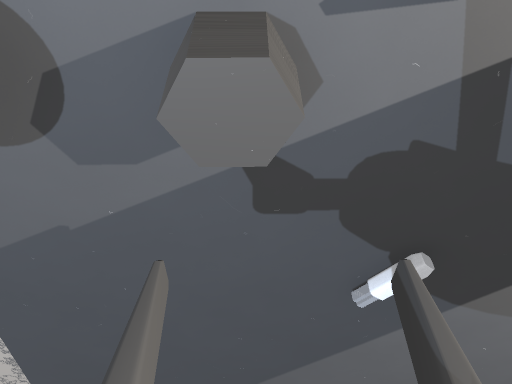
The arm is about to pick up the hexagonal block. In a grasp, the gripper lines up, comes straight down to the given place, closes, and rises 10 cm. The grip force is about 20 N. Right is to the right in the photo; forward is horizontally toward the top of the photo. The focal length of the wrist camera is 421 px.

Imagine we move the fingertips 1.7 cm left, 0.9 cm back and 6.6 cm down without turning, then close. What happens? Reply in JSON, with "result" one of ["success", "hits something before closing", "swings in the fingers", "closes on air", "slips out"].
{"result": "closes on air"}
